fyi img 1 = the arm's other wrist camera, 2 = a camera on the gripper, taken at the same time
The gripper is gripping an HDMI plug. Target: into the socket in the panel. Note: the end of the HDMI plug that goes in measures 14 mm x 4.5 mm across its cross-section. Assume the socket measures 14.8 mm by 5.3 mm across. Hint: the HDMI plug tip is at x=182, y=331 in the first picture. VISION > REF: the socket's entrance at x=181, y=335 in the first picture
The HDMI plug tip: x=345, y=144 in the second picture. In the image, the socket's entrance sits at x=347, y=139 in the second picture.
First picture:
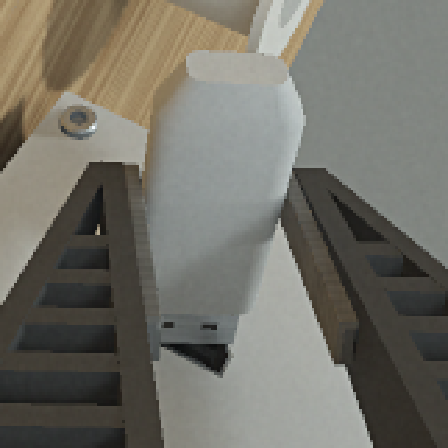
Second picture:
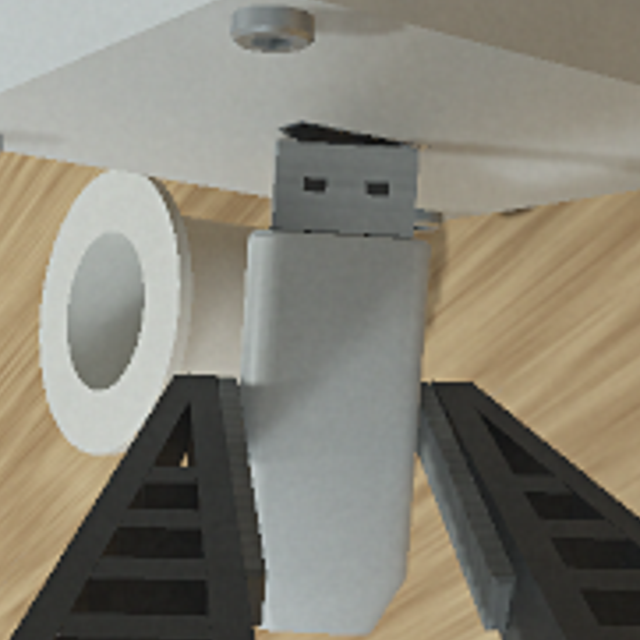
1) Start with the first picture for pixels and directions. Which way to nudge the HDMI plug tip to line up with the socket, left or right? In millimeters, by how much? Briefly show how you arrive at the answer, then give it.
Tip at x=182, y=331, socket at x=181, y=335
Gap along the axis ≈ 0.4 mm
Pushed straight in, it lands at x=182, y=333
Its miss has a component of 0.4 px right
Scale that way ≈ 6.97 px/mm
Offset = 0.4 / 6.97 = 0.1 mm
Answer: Left, 0.1 mm

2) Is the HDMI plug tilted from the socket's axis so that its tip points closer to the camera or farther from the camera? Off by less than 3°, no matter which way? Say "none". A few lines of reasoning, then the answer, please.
If it were straight, the HDMI plug would be seen about 32° from end-on
It's seen about 39° from end-on
Its back end leans 39 - 32 = 7° farther from the camera, so its tip points closer to the camera
Answer: Closer

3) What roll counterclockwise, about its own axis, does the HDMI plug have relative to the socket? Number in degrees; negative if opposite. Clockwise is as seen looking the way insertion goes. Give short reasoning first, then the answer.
Across its tip, its midline runs from x=134, y=330 to x=230, y=333
Matched to the socket, that would run from x=139, y=311 to x=226, y=352
So it's rolled about 29° counterclockwise
Answer: 29
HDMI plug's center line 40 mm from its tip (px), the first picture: x=225, y=124
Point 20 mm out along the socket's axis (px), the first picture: x=202, y=257
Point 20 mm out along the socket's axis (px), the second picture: x=337, y=340
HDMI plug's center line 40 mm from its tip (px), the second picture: x=318, y=542
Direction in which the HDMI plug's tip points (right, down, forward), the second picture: [0.06, -1.00, -0.08]
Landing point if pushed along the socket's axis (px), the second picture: x=345, y=140
